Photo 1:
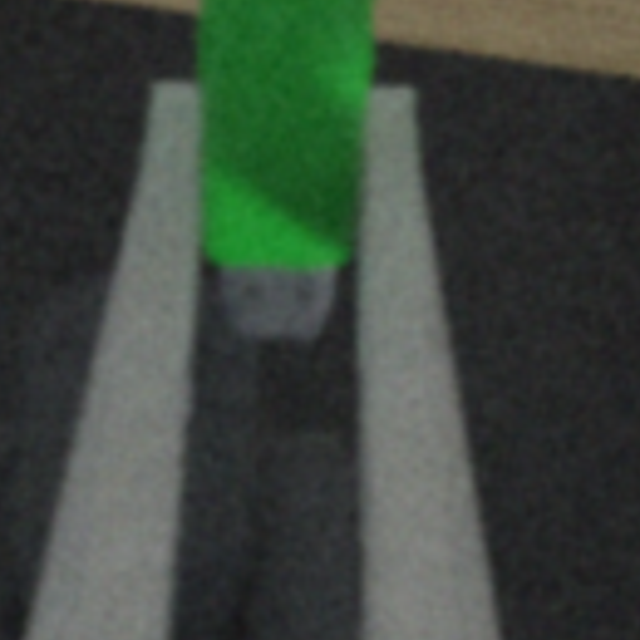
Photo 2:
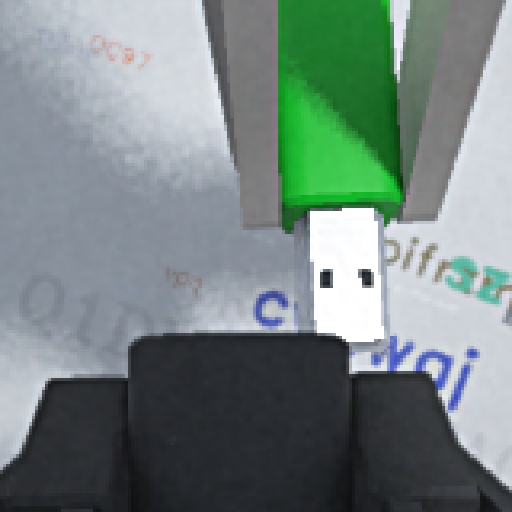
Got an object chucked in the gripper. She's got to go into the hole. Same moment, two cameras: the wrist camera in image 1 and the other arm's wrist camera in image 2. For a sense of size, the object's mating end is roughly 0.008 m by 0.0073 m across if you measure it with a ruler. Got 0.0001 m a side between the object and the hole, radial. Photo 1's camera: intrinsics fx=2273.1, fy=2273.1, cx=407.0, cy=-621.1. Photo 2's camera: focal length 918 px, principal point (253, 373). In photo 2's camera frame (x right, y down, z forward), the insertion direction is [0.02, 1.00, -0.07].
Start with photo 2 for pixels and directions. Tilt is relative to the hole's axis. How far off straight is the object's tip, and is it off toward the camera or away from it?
1.7°, toward the camera

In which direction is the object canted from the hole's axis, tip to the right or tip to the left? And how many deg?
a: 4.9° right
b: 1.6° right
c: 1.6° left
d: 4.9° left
b

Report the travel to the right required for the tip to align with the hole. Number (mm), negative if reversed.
-8.7

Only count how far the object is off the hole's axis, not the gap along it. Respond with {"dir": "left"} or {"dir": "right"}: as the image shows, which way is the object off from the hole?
{"dir": "right"}

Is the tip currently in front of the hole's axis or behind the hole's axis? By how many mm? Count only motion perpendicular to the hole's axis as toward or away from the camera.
7.8 mm behind

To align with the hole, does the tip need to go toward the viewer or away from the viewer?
Toward
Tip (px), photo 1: (276, 292)
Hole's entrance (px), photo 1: (144, 391)
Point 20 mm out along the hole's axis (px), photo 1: (147, 231)
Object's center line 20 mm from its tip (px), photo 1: (282, 123)
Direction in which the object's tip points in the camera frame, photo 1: [-0.05, 0.81, 0.59]
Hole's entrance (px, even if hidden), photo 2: (244, 346)
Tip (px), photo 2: (345, 349)
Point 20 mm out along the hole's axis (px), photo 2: (239, 107)
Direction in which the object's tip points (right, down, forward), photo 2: [0.05, 0.99, -0.10]
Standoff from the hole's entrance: 0.3 mm
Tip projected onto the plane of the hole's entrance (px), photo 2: (346, 352)
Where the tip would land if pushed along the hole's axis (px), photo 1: (276, 295)
